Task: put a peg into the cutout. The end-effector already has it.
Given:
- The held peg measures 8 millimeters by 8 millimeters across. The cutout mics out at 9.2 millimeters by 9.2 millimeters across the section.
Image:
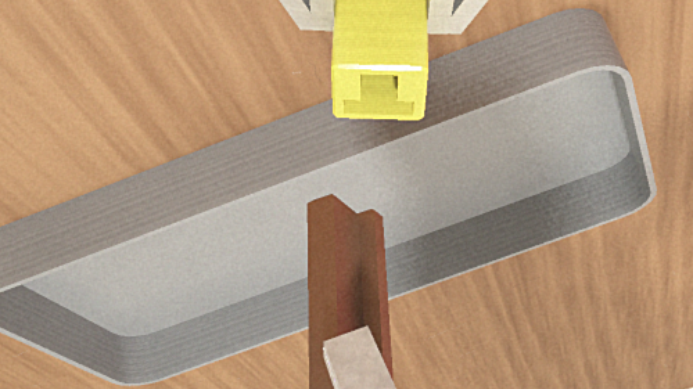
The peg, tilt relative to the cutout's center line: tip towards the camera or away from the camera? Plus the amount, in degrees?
Away, 1.5 degrees

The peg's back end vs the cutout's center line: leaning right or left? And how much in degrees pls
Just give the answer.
Right, 4.3 degrees

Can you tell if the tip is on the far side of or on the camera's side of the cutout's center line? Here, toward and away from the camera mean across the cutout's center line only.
Far side

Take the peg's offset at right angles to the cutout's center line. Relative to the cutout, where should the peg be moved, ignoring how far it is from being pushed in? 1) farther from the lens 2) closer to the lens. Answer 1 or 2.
2

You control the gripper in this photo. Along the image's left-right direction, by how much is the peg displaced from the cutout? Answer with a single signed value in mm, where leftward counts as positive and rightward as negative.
+4.6 mm

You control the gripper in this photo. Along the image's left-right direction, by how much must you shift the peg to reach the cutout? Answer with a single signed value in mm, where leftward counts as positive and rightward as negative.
-4.6 mm

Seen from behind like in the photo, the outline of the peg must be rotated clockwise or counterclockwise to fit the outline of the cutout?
clockwise

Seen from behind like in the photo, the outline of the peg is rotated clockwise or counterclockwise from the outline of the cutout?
counterclockwise

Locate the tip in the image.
(337, 208)

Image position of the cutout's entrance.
(378, 95)

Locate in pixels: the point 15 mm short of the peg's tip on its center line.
(341, 327)

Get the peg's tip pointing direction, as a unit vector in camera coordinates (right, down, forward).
[-0.04, -0.77, 0.63]

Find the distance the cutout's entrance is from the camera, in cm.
12.9 cm

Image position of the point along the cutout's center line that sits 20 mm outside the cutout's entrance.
(375, 238)

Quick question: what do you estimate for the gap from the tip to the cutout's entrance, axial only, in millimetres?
14.9 mm

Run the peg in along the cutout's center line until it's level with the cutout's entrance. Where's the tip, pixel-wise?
(343, 105)

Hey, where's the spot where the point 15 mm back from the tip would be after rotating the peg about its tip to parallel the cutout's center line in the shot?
(331, 329)

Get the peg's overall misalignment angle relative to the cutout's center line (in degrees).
4.6 degrees
